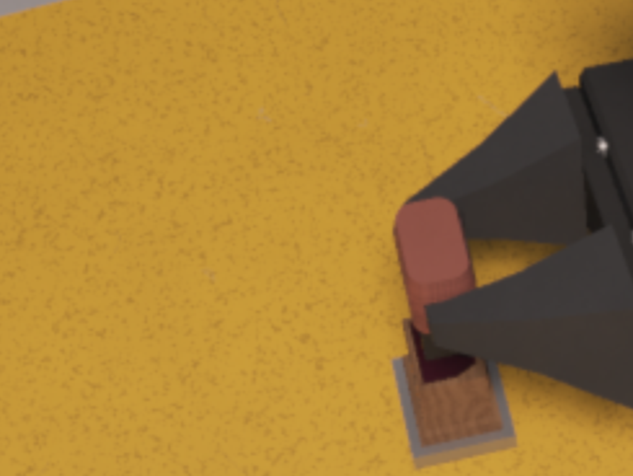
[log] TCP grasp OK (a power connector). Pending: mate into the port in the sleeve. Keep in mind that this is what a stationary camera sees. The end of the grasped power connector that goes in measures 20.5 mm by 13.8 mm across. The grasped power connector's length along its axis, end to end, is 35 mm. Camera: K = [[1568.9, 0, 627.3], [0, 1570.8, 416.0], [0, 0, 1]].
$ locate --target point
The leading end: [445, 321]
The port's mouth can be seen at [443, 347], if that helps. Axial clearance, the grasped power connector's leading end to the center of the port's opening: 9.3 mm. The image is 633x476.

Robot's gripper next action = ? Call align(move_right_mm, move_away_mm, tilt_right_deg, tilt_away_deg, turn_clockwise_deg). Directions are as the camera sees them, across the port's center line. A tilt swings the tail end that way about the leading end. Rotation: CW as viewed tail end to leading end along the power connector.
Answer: align(-1.5, -0.4, 0, 7, 0)
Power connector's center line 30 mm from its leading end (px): [433, 253]
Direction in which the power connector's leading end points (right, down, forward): [-0.01, 0.49, 0.87]
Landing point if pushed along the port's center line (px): [449, 345]
